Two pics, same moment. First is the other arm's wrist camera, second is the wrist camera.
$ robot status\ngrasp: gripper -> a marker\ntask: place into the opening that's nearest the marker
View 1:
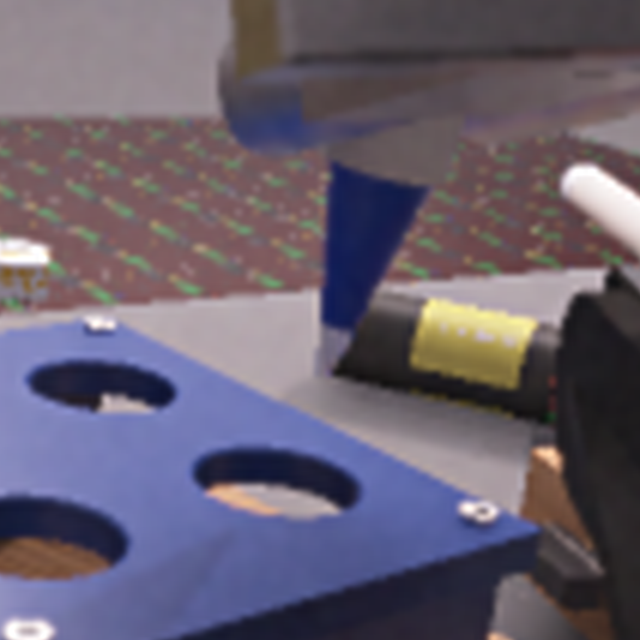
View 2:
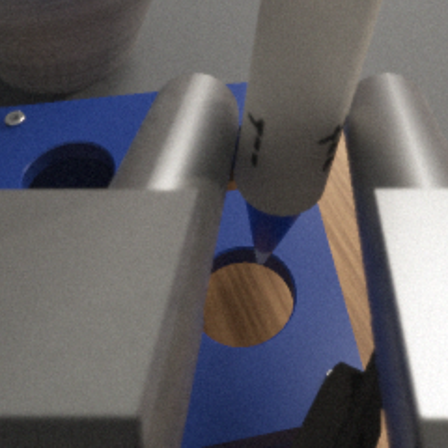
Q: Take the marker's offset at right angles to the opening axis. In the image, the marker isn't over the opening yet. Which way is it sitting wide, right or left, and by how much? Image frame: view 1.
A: Right, 3.8 mm

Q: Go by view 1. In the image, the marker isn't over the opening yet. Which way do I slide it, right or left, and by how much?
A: Left, 3.8 mm

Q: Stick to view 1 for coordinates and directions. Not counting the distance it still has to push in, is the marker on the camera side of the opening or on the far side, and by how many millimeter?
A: On the far side, 0.6 mm.

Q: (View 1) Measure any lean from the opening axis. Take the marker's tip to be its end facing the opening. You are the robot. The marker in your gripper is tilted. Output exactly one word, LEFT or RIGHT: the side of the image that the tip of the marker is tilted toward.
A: LEFT
